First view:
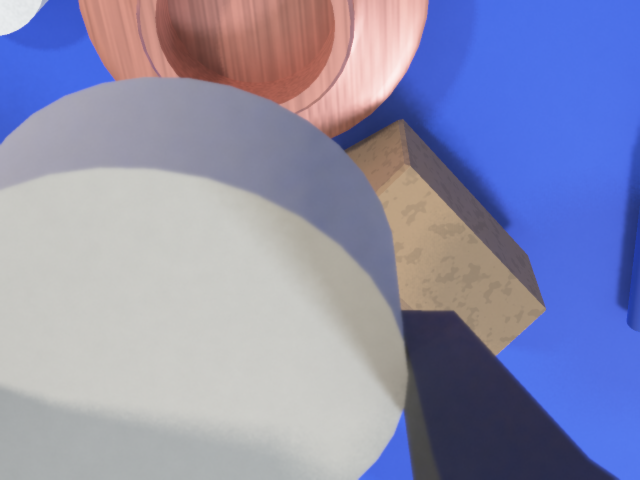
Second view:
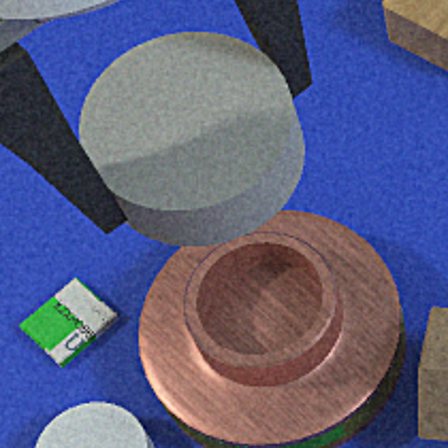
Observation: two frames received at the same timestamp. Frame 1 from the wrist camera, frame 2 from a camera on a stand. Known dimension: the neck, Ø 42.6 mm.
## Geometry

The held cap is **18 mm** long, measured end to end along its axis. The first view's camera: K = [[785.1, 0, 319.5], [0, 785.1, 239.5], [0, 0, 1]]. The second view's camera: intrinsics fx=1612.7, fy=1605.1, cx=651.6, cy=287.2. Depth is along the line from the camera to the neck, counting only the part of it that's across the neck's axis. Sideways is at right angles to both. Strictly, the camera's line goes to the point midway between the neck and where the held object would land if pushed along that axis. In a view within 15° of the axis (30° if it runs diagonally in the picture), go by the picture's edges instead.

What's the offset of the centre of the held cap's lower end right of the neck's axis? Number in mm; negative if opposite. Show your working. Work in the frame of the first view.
Leading end at (186, 271), neck at (245, 27)
Gap along the axis ≈ 77.6 mm
Pushed straight on, it lands at (247, 28)
Its miss has a component of 2.0 px right
Scale that way ≈ 5.21 px/mm
Offset = 2.0 / 5.21 = 0.4 mm
So: 0.4
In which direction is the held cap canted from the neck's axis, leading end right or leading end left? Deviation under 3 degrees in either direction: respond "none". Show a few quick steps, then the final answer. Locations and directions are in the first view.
Leading end at (186, 271)
10 mm back along its center line: (171, 330)
If it were straight, that would be at (171, 330)
The difference has a component of 0.1 px left
At about 9.79 px/mm, that's 0.1 / 9.79 = 0.0 mm
Its rear end leans asin(0.0 / 10) = 0° that way
So: none
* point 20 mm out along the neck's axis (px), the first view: (234, 68)
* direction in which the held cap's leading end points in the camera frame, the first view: [0.01, -0.57, 0.82]
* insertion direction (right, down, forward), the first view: [0.01, -0.58, 0.82]
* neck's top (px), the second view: (259, 297)
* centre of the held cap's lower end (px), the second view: (203, 158)
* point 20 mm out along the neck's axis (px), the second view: (246, 266)
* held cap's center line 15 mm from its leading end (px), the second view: (189, 125)
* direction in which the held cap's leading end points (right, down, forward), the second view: [-0.04, 0.43, 0.90]
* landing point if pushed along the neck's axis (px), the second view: (261, 297)
